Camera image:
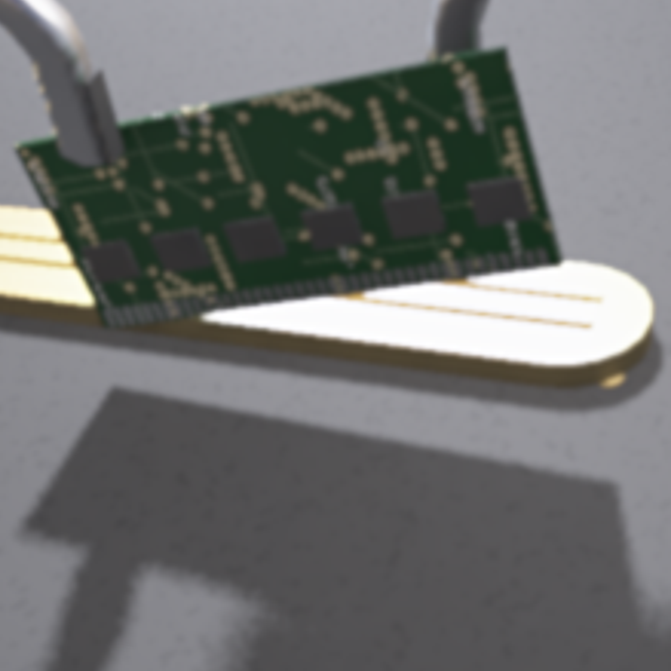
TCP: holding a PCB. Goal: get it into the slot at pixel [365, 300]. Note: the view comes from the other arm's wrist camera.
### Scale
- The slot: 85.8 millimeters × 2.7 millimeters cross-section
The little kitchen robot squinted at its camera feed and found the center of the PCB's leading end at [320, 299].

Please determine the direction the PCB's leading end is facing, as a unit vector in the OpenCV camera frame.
[0.26, 0.86, 0.43]

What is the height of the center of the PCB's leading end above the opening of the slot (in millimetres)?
10 mm

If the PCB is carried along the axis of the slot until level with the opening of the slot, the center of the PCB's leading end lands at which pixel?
[329, 346]

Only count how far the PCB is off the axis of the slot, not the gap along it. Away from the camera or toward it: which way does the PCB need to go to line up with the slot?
away

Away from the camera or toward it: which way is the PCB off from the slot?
toward

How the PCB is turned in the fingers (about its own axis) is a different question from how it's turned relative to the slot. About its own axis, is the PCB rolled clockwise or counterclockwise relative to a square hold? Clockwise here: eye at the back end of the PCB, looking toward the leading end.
Clockwise

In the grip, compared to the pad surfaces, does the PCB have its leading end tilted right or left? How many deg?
Right, 10°

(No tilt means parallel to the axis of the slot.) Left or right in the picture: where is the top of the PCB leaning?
Left

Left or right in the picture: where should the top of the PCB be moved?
Right

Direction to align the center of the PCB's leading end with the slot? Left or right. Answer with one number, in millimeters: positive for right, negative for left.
8

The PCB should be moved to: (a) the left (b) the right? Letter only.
b

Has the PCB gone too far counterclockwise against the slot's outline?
Yes

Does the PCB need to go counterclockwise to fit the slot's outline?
No

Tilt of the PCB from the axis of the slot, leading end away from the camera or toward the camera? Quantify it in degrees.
Toward, 6°

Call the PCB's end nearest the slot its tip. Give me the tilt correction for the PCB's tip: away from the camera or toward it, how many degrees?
Away from the camera, 6°
